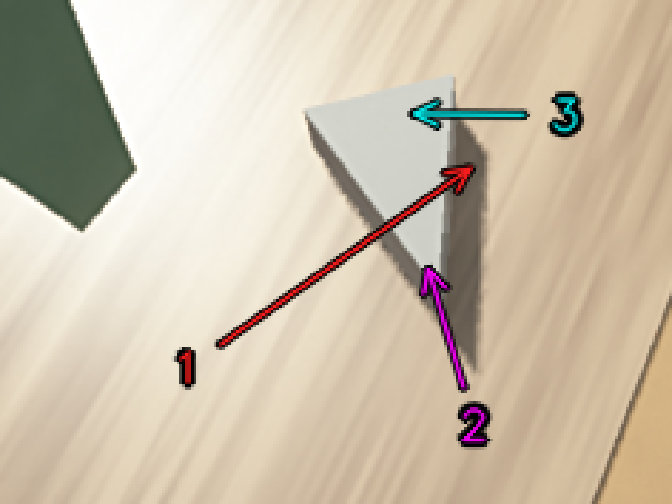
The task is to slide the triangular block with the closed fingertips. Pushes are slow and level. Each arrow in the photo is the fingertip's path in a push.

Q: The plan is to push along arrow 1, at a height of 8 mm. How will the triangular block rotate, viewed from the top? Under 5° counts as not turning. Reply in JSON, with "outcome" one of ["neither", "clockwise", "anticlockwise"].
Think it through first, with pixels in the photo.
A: The push goes from [220, 344] to [469, 168].
In the photo, it goes mostly right.
The center of mass is at [400, 172].
The push's line passes below the center of mass.
Pushing right, below the center of mass, turns it counterclockwise.
Answer: {"outcome": "anticlockwise"}
